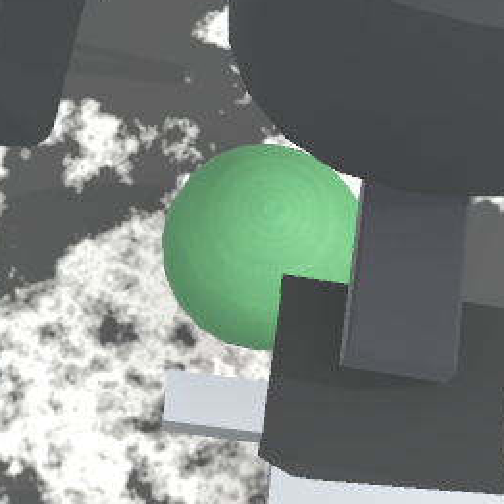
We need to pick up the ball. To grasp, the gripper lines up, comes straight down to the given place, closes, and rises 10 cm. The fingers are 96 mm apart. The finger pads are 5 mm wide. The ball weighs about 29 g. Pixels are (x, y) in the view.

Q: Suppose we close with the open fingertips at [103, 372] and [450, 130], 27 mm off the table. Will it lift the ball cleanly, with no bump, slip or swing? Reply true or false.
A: true
